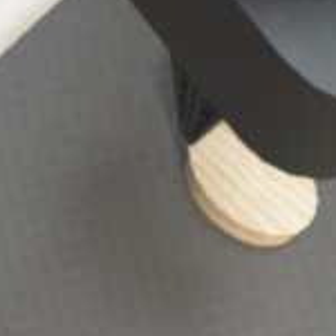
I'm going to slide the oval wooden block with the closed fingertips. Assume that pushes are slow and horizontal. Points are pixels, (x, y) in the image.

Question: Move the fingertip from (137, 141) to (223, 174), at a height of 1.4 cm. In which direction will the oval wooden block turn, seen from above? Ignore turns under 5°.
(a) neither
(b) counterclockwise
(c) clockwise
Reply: a
